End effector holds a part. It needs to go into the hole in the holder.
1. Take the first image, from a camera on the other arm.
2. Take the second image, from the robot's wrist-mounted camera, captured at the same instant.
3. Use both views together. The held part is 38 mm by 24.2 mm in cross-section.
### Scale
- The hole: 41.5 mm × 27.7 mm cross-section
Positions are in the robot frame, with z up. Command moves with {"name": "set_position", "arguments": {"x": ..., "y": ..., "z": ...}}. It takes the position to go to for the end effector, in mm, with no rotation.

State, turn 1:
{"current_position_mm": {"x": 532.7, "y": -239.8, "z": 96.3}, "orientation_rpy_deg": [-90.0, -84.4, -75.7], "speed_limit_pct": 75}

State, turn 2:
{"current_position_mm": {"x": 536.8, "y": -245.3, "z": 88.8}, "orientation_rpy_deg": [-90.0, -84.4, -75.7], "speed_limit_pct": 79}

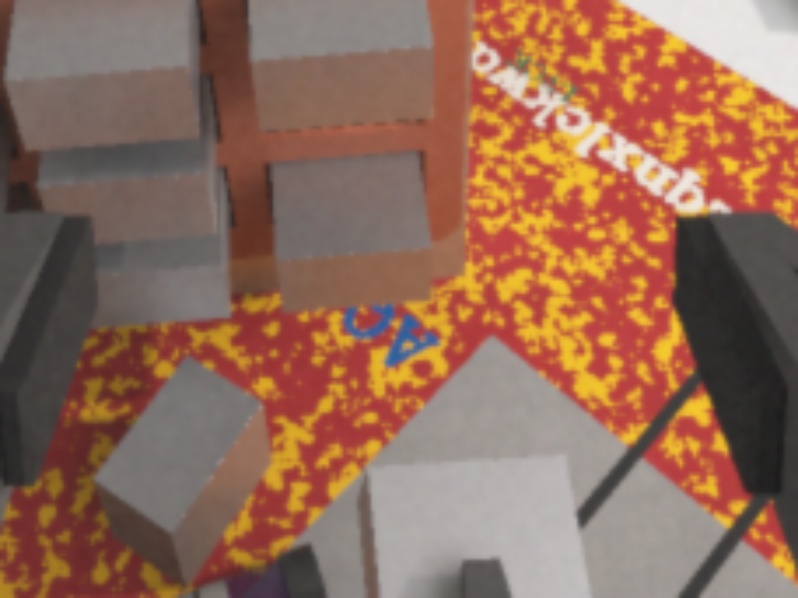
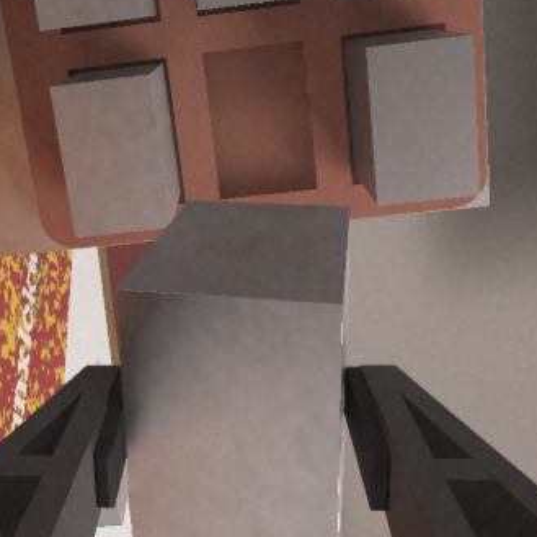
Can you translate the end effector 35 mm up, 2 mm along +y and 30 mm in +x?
{"name": "set_position", "arguments": {"x": 566.8, "y": -243.3, "z": 123.8}}
